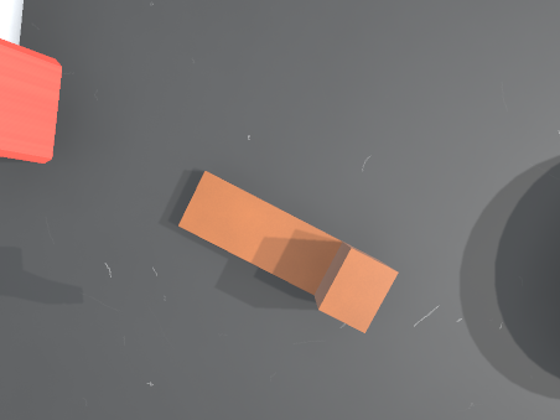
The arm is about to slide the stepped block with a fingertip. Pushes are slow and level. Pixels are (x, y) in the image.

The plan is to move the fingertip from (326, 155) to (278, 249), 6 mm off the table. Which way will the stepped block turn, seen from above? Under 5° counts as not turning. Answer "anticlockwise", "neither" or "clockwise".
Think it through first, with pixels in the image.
In the image, it goes mostly down.
The center of mass is at (310, 260).
The push's line passes left of the center of mass.
Pushing down, left of the center of mass, turns it counterclockwise.
Answer: anticlockwise
